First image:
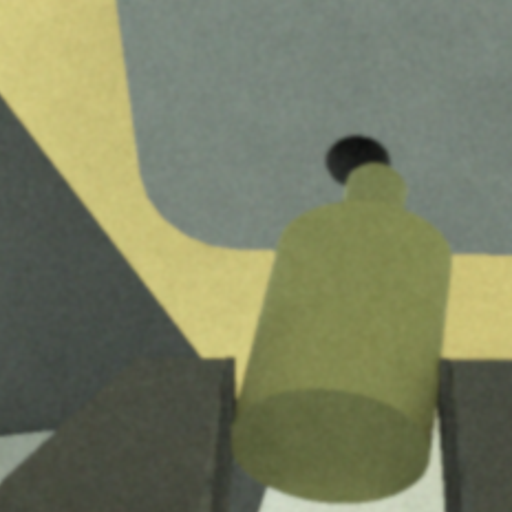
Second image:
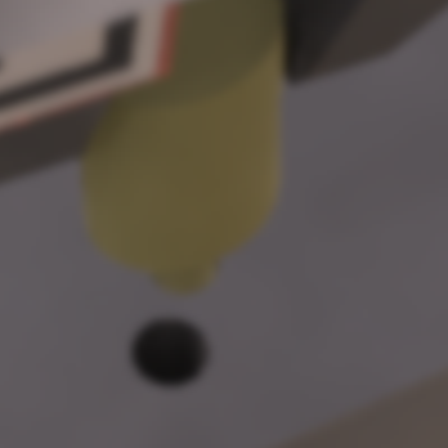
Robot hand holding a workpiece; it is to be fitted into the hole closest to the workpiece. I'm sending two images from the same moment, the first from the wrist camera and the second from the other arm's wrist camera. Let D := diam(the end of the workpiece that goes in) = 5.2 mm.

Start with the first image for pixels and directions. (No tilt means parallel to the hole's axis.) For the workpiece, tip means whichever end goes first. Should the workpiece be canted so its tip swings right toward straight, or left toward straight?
Left
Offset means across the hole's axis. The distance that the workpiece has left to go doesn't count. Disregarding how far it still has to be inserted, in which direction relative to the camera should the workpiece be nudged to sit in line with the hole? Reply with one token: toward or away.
away
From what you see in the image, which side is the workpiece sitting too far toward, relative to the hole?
The right
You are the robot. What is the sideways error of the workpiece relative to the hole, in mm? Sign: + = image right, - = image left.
+2 mm
